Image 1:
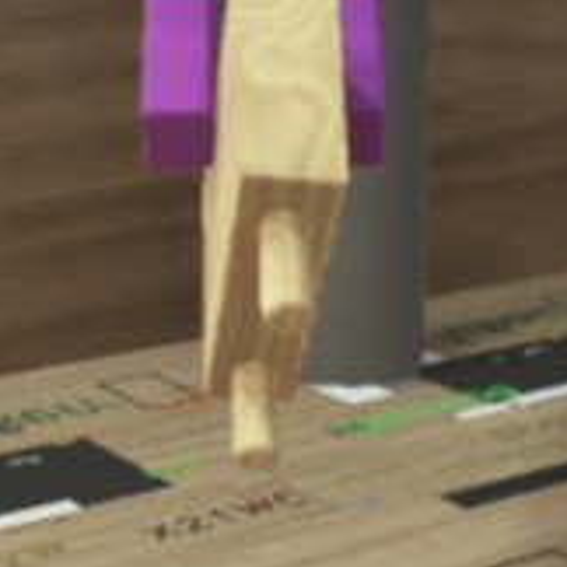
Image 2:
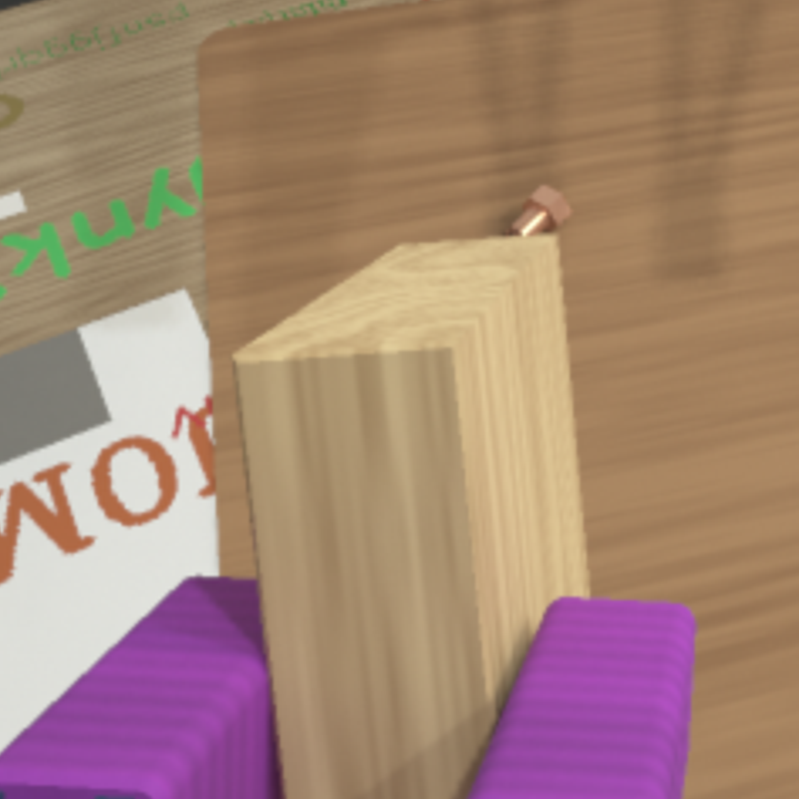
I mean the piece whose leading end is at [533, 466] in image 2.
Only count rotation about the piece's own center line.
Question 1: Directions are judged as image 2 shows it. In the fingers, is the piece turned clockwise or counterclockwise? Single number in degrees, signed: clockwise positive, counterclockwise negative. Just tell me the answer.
-8
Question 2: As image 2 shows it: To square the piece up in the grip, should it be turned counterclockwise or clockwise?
Clockwise
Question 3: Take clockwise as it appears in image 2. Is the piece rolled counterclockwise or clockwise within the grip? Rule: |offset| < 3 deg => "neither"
Counterclockwise
